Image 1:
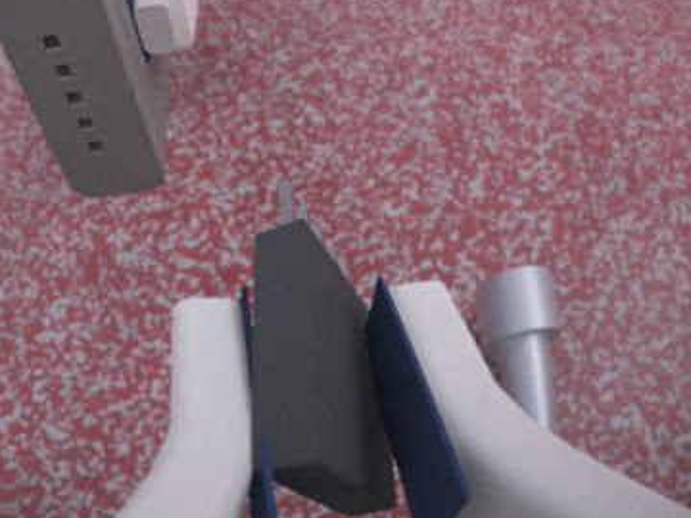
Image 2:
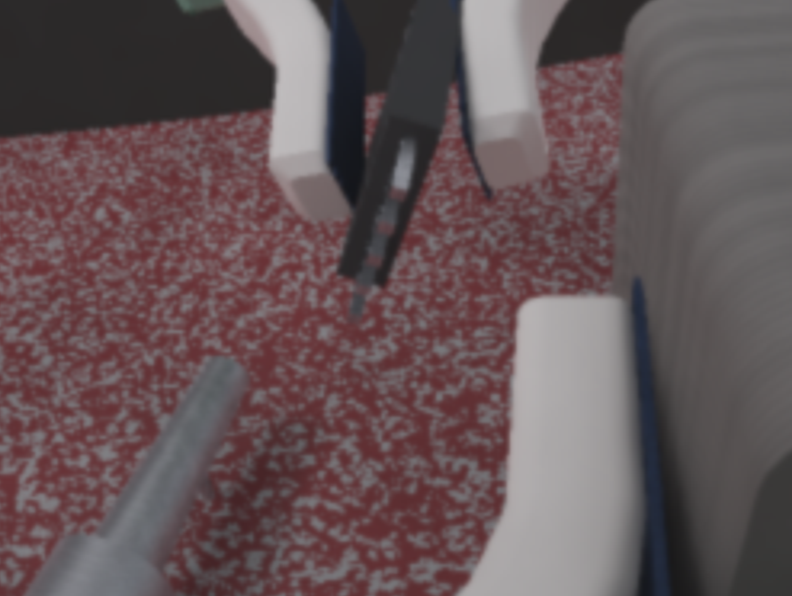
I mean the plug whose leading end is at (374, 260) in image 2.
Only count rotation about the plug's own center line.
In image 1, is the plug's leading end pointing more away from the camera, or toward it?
Away
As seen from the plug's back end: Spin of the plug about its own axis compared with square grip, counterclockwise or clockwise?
Counterclockwise
